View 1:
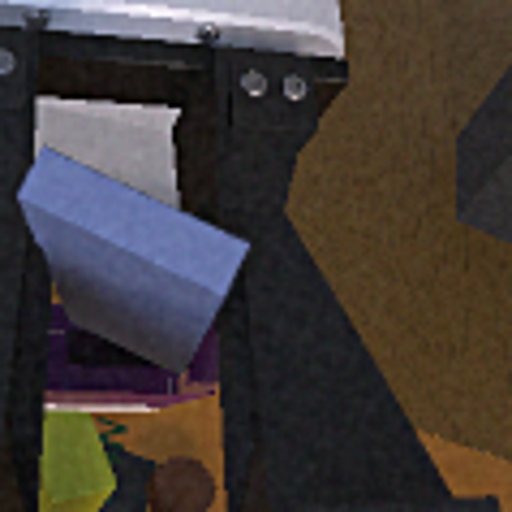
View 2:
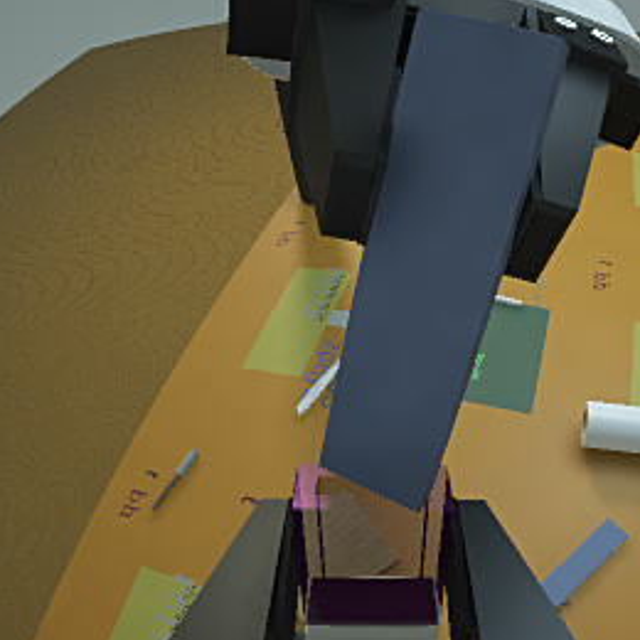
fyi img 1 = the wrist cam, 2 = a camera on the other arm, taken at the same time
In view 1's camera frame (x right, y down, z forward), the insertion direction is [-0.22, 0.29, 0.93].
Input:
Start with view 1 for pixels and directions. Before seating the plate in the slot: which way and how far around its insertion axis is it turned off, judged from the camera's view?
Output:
clockwise 26°
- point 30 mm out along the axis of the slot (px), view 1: [173, 325]
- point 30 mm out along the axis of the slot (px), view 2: [372, 343]
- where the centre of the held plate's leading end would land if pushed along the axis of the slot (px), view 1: [129, 336]
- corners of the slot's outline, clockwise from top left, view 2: [317, 475], [427, 476], [429, 494], [315, 494]
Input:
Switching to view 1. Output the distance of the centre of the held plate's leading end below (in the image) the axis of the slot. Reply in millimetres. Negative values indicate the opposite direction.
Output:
-2
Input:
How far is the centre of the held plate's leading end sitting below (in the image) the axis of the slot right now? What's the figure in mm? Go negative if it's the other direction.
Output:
-2
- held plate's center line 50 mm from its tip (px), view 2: [442, 222]
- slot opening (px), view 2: [372, 485]
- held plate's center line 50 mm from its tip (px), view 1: [132, 281]
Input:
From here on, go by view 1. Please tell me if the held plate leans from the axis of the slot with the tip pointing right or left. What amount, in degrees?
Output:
right, 12 degrees
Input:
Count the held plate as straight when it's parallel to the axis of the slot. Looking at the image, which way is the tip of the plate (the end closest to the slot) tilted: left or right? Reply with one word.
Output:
right
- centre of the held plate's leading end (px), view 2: [373, 482]
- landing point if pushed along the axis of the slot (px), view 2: [373, 492]
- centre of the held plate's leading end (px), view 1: [132, 334]
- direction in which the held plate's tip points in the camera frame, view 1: [-0.01, 0.29, 0.96]
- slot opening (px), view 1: [130, 349]
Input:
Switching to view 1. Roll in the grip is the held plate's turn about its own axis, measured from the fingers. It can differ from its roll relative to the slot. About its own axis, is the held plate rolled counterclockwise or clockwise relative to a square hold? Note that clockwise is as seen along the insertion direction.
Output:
clockwise
